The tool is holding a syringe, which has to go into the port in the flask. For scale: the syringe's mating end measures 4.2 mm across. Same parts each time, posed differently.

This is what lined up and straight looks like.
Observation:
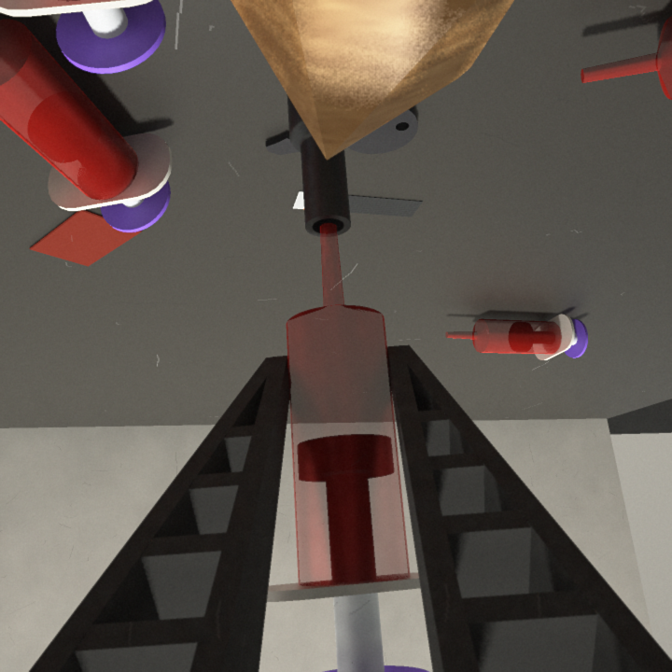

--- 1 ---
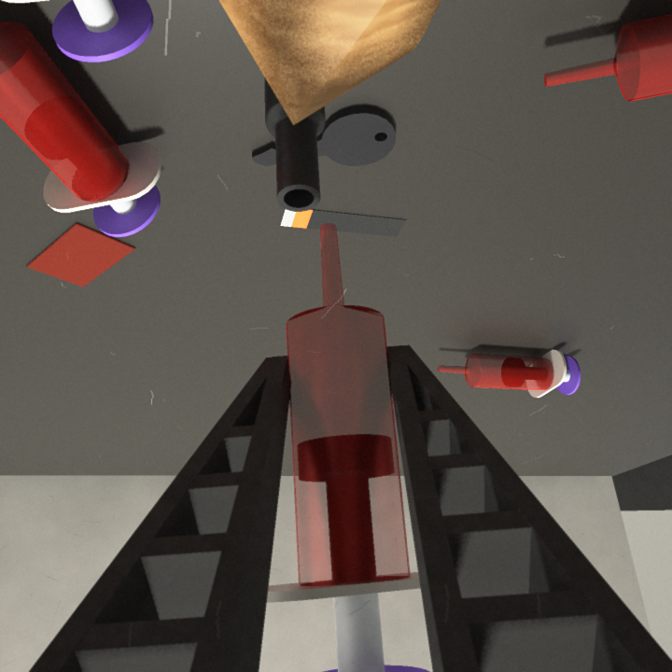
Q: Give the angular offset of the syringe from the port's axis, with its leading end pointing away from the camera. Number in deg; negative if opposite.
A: -6.9
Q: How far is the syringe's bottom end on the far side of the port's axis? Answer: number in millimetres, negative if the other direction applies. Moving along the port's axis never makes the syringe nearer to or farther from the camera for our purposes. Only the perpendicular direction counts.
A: -2.7
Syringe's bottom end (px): [328, 226]
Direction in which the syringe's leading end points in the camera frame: [-0.07, -0.94, 0.32]
